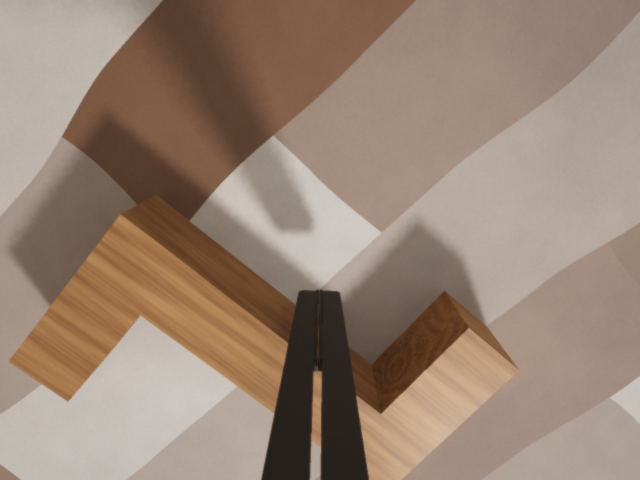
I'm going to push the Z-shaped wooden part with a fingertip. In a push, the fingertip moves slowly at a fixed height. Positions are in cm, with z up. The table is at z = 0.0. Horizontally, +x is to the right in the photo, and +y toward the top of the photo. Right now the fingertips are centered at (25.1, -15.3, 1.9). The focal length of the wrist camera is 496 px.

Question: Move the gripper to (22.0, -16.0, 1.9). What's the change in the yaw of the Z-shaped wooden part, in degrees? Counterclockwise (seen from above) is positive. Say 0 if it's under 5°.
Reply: 11
